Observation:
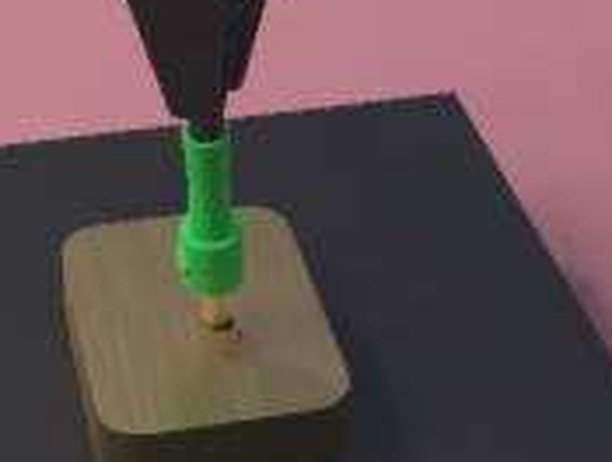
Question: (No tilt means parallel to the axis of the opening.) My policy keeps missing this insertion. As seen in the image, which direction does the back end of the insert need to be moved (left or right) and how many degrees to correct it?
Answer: Right, 2.2 degrees

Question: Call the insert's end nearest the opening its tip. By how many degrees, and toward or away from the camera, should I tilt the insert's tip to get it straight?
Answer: 6.0 degrees, toward the camera.

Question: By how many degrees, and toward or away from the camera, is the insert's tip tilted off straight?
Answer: 6.0 degrees, away from the camera.
